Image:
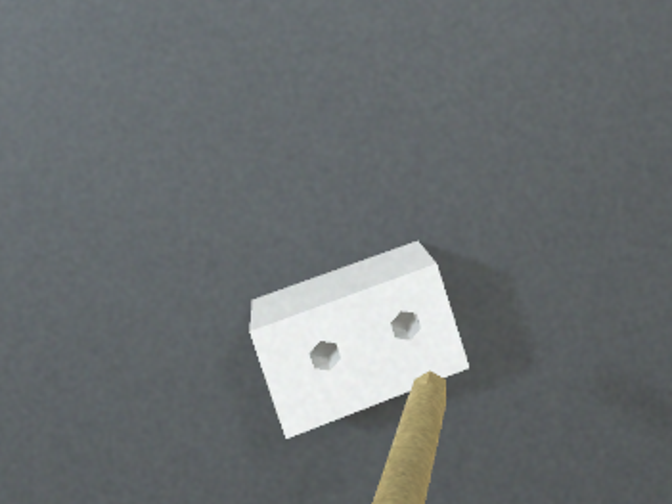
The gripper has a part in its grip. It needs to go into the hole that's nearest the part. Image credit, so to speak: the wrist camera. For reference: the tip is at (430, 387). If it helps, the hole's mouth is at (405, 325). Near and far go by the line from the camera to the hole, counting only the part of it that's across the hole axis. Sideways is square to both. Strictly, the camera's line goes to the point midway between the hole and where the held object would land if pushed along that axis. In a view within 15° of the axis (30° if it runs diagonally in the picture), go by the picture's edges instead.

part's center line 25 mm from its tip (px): (419, 428)
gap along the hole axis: 45.5 mm
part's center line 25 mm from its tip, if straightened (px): (451, 429)
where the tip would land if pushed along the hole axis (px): (403, 332)
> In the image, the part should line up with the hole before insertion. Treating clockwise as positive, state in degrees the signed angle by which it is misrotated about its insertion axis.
+17°
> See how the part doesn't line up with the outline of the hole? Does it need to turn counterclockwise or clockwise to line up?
counterclockwise
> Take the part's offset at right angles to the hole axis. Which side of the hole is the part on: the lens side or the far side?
the far side
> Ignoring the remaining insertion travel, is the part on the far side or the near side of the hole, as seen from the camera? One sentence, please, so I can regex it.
It is on the far side.
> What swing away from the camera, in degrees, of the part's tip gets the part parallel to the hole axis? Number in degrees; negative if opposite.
-8
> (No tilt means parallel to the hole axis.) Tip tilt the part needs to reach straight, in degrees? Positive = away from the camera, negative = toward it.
-8°
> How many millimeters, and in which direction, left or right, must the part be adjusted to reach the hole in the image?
1.6 mm, right
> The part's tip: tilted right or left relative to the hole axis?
right
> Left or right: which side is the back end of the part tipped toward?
Left
